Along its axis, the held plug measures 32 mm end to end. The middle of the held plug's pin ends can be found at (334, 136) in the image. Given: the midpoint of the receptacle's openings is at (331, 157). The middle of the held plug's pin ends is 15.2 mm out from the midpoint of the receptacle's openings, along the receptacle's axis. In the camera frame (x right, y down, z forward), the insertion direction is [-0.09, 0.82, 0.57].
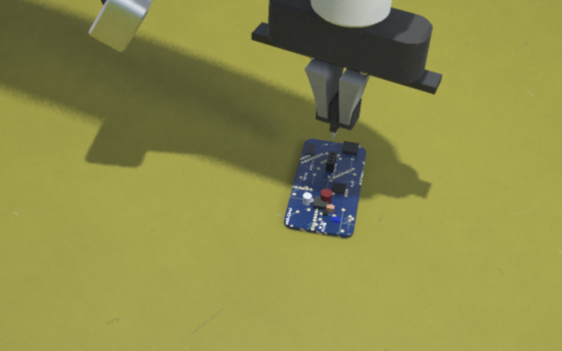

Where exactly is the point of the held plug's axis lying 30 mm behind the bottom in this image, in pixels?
(338, 99)
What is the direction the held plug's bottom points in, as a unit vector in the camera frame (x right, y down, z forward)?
[-0.07, 0.84, 0.54]
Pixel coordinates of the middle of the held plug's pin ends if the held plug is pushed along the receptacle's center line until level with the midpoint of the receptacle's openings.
(332, 153)
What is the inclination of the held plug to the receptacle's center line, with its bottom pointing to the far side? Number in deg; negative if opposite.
-2
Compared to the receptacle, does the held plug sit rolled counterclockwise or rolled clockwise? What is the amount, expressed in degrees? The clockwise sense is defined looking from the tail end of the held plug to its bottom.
Can't tell exactly from this view: somewhere between 19° clockwise and 11° counterclockwise. A closer look or another angle would help.
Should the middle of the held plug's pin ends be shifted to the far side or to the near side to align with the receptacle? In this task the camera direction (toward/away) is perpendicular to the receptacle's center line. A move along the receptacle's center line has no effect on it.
near side
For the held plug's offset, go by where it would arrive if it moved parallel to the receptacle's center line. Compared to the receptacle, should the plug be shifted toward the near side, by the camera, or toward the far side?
Toward the near side, 4.3 mm.
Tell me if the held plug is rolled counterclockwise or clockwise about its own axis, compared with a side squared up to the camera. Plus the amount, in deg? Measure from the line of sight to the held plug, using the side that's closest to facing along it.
Hard to tell from this view: probably between 26° clockwise and 5° counterclockwise. A closer look or another angle would help.
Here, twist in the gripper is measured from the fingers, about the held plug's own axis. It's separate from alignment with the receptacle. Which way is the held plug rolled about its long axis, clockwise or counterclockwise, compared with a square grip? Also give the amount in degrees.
Unclear from this view: somewhere between 5° clockwise and 25° counterclockwise. A closer look or another angle would help.
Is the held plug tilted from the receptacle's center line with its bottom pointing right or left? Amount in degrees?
right, 1°
